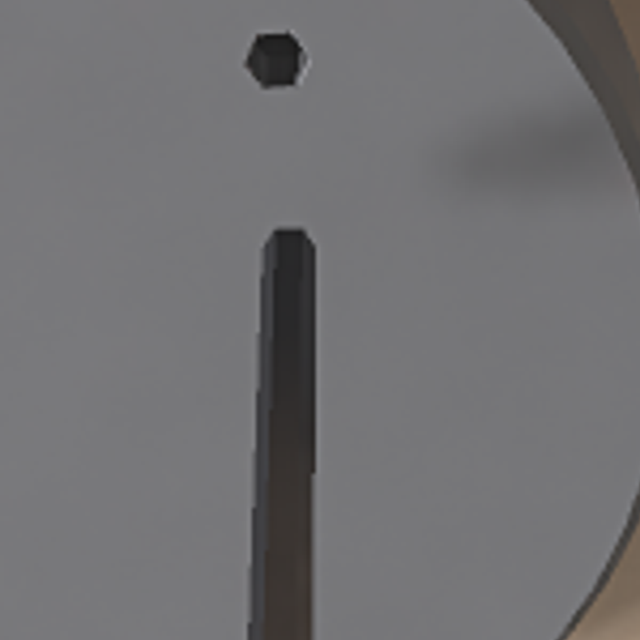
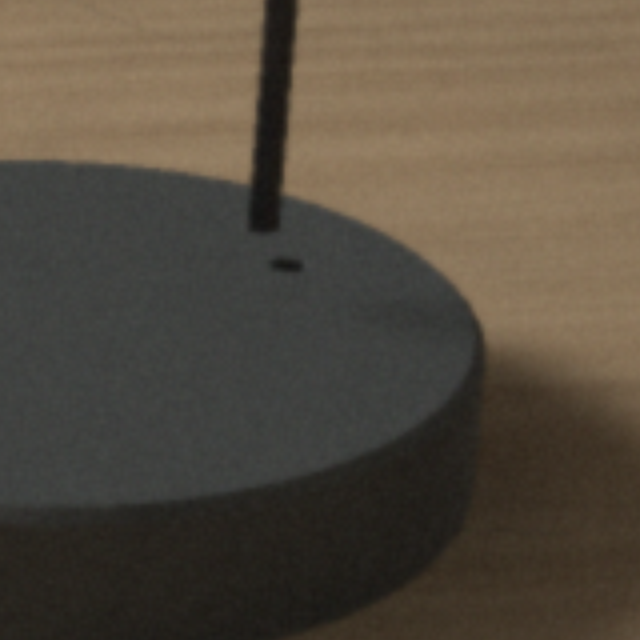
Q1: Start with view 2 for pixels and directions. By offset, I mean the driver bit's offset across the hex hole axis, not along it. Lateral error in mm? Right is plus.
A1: -2.7 mm
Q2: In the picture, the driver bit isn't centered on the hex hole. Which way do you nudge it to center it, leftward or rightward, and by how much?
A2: Rightward, 2.7 mm
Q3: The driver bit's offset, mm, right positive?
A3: -2.7 mm
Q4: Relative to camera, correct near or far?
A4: Far
